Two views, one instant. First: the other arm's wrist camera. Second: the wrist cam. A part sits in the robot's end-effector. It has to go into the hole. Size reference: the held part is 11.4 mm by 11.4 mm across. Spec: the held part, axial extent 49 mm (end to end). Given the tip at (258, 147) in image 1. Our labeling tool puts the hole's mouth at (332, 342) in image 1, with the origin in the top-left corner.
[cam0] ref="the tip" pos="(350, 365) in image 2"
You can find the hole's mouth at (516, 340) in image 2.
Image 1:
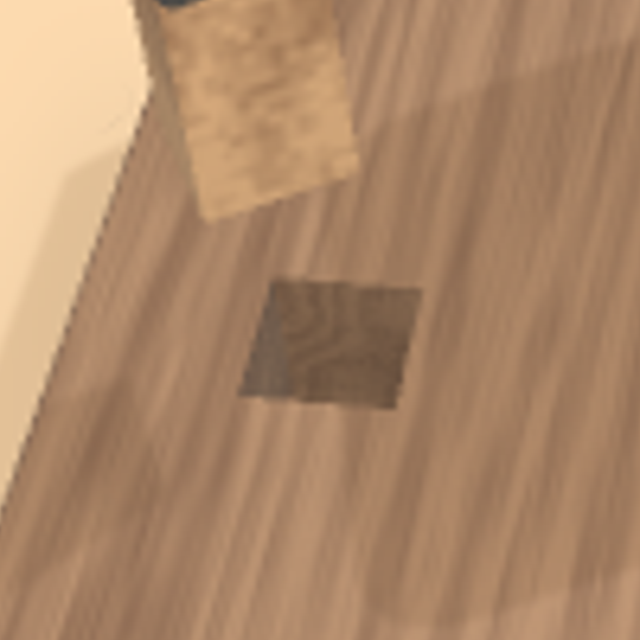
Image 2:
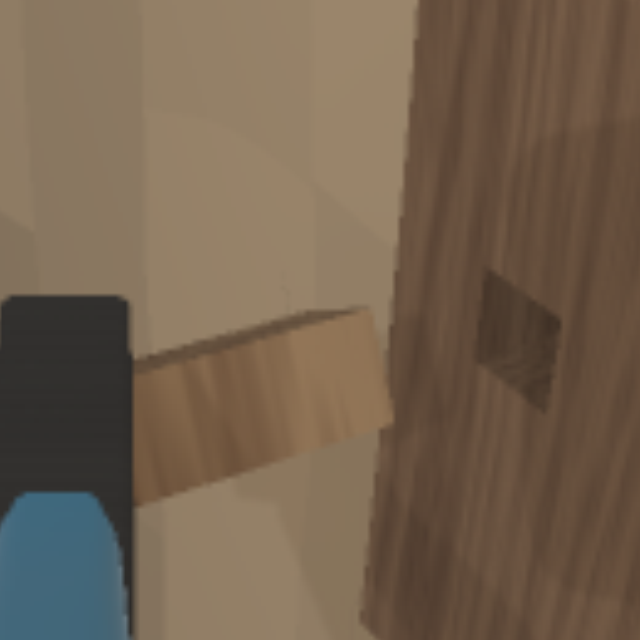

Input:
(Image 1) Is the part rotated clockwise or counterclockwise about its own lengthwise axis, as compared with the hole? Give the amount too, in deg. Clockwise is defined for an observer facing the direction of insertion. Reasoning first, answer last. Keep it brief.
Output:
Across its tip, its midline runs from (181, 172) to (334, 123)
Matched to the hole, that would run from (180, 143) to (336, 151)
So it's rolled about 31° counterclockwise
Final answer: Counterclockwise, 31°
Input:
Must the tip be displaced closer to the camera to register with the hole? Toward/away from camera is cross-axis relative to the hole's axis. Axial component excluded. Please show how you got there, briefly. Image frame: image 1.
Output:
Image 1: tip at (258, 147), hole at (332, 342)
Image 2: tip at (350, 365), hole at (516, 340)
Let g be the gap along the axis, d the offset away from image 1's camera, and s the offset to the right in image 1
s ≈ -3.0 mm
In image 1 it looks 14.4 mm out along the axis: 0.66 g + 0.75 d + 0.01 s = 14.4
In image 2 it looks 16.1 mm out along the axis: 0.8 g - 0.25 d - 0.55 s = 16.1
Solving: g = 18.9 mm, d = 2.6 mm
Final answer: Yes
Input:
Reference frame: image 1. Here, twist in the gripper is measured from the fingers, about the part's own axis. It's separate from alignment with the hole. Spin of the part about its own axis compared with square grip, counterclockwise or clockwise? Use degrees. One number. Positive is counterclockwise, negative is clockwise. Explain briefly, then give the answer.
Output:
Across its tip, its midline runs from (181, 172) to (334, 123)
Square in the fingers, that would run from (180, 143) to (336, 151)
So it's rolled about 31° counterclockwise
Final answer: +31
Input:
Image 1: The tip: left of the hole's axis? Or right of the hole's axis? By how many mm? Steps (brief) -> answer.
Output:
Tip at (258, 147), hole at (332, 342)
Gap along the axis ≈ 18.9 mm
Pushed straight in, it lands at (288, 322)
Its miss has a component of 40.4 px left
Scale that way ≈ 13.4 px/mm
Offset = 40.4 / 13.4 = 3.0 mm
Final answer: Left, 3.0 mm
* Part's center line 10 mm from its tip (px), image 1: (237, 41)
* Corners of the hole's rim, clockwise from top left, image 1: (272, 277), (424, 289), (394, 409), (237, 396)
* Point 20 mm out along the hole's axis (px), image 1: (303, 155)
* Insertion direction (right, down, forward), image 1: [0.04, 0.72, 0.69]
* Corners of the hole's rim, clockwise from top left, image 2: (485, 265), (562, 320), (546, 415), (473, 359)
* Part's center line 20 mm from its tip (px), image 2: (176, 418)
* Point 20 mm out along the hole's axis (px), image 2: (363, 400)
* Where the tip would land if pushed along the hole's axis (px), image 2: (494, 311)
